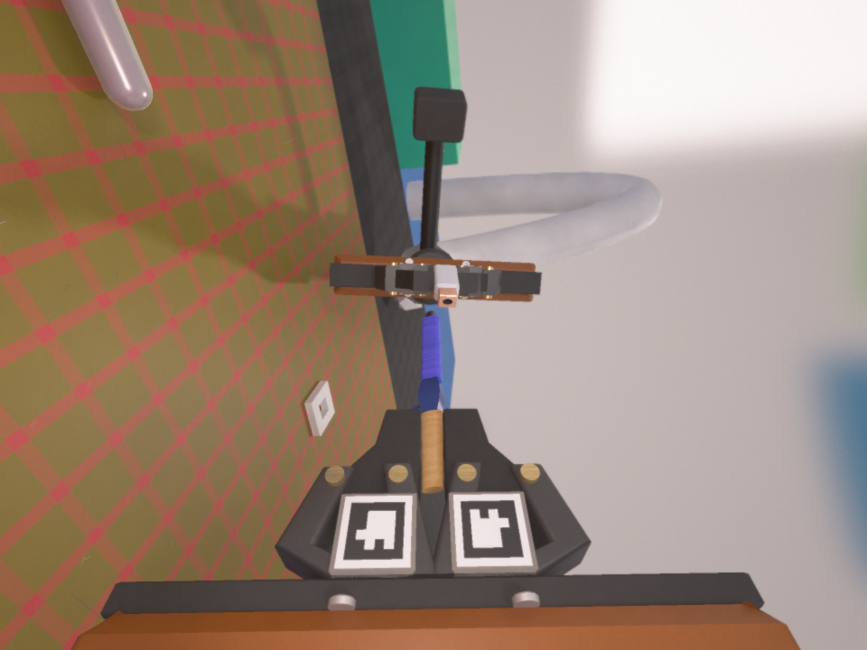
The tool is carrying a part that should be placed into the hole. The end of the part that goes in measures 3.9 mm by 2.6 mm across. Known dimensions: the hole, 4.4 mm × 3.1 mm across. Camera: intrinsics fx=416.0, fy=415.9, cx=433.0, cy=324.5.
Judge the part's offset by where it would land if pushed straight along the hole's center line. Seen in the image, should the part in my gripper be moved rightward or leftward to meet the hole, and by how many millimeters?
Rightward, 8 mm
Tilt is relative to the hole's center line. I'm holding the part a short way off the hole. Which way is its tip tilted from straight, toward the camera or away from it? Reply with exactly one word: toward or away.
away
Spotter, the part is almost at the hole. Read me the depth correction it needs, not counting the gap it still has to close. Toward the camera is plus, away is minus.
-15 mm
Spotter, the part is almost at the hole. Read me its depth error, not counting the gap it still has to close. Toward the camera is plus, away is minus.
+15 mm
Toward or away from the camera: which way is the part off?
Toward the camera
